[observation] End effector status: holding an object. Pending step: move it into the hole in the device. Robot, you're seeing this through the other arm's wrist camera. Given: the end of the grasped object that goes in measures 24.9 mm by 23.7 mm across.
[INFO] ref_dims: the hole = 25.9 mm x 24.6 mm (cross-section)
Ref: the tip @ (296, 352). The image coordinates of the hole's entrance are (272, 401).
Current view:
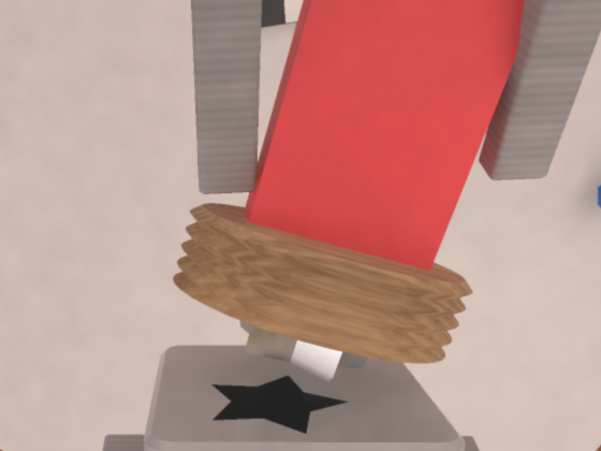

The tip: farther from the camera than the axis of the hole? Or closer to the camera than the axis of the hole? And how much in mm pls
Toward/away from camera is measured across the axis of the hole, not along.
6.3 mm farther

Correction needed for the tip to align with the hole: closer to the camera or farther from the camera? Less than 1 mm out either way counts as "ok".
closer

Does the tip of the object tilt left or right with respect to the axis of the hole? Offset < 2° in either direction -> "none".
left

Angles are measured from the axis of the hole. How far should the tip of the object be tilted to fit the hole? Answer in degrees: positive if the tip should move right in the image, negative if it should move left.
+15°
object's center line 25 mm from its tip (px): (342, 216)
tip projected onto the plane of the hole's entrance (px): (294, 389)
